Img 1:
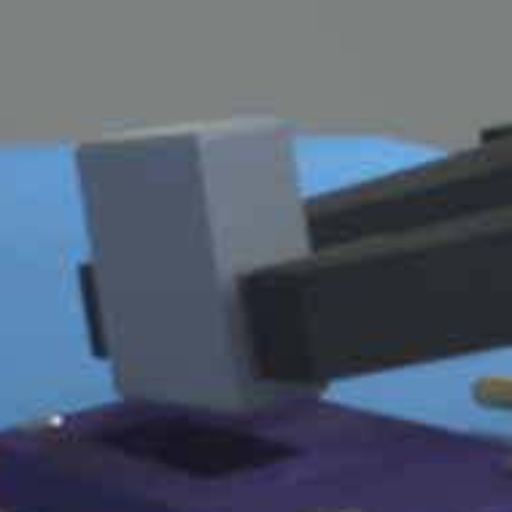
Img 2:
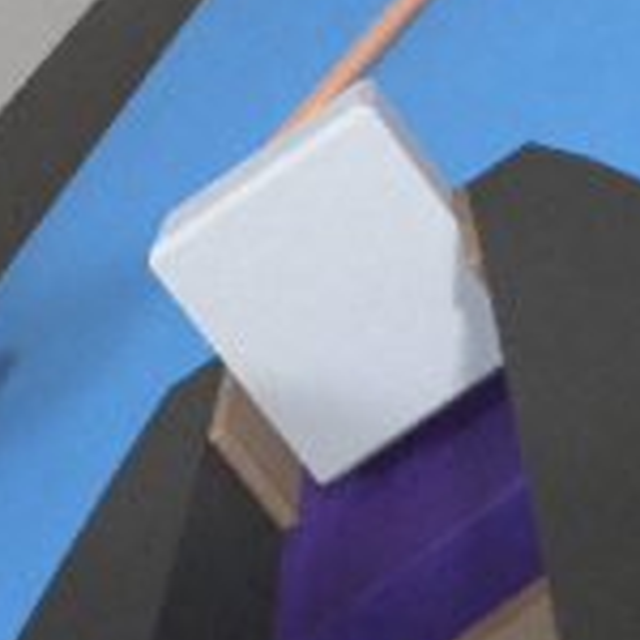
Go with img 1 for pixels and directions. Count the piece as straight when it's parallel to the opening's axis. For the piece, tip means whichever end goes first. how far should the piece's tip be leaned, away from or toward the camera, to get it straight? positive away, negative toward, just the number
+3°
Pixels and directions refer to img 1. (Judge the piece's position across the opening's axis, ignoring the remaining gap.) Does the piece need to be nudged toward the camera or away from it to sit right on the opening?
Toward it
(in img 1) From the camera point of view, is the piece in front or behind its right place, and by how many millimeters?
Behind, 2 mm
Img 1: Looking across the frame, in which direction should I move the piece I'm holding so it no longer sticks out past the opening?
To the left.
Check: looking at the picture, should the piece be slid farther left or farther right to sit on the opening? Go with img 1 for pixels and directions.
Farther left
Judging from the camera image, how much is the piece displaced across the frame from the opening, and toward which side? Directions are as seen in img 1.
3 mm toward the right
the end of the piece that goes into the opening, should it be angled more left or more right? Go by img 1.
left
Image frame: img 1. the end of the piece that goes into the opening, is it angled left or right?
right
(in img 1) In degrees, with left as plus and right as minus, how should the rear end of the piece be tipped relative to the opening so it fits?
-2°
